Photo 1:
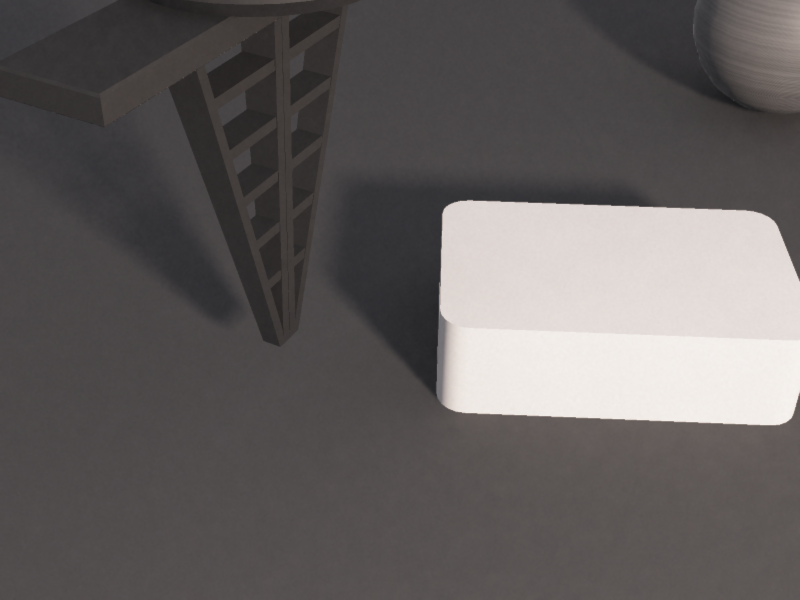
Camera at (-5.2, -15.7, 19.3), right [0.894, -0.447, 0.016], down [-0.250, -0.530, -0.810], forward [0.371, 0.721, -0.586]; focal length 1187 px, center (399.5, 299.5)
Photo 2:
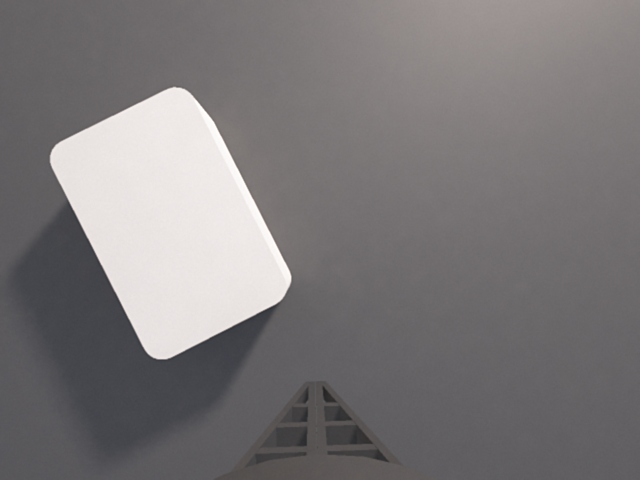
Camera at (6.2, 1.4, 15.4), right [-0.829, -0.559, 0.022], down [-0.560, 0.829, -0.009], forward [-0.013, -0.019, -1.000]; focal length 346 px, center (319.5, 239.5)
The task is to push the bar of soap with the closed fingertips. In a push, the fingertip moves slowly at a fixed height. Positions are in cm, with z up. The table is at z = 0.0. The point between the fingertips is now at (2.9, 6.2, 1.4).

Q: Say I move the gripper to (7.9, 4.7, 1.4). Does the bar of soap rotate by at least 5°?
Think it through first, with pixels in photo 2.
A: The push goes from (315, 387) to (233, 285).
In photo 2, it goes mostly up.
The center of mass is at (182, 224).
The push's line passes through the center of mass.
Pushing up, through the center of mass, slides it with almost no turn.
Answer: No.
